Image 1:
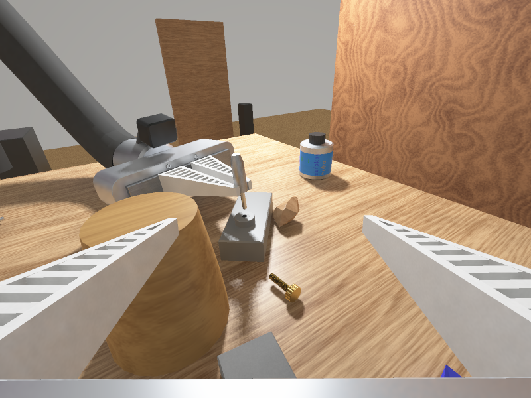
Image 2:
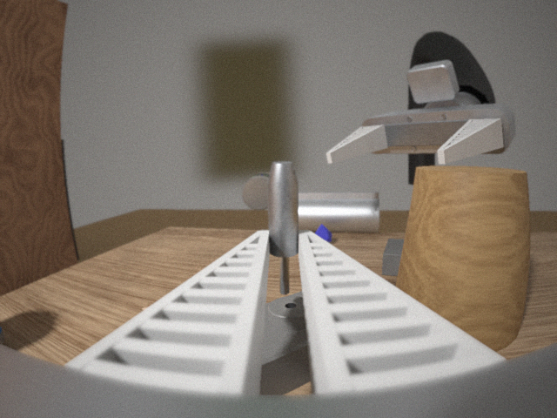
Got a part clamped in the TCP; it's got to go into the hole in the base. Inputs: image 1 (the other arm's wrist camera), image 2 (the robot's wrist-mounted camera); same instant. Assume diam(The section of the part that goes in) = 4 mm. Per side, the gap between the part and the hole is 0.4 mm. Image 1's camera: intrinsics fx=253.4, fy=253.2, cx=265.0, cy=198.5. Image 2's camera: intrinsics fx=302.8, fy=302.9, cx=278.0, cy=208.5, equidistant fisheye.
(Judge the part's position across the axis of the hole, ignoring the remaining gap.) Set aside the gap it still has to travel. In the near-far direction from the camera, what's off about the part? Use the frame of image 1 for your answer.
It's too far from the camera.

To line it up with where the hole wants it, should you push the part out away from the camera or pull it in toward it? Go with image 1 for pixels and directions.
Pull in

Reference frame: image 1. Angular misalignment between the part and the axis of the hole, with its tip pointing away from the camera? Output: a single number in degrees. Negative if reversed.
-2

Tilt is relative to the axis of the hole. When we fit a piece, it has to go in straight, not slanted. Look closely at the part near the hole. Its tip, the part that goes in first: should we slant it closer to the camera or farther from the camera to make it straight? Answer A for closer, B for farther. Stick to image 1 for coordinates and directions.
B

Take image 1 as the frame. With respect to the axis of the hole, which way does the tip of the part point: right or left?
right

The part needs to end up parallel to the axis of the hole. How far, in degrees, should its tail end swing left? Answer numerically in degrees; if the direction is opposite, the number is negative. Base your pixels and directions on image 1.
-5
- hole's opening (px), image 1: (244, 216)
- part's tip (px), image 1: (244, 208)
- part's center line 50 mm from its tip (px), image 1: (235, 155)
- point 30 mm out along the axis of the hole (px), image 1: (242, 186)
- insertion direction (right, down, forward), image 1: [0.03, 0.89, 0.46]
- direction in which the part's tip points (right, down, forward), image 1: [0.11, 0.89, 0.44]
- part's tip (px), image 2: (284, 293)
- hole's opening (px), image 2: (290, 305)
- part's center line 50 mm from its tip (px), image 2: (282, 165)
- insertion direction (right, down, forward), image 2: [0.05, 0.98, 0.18]
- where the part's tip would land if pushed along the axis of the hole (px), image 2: (285, 307)
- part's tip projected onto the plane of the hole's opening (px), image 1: (245, 214)
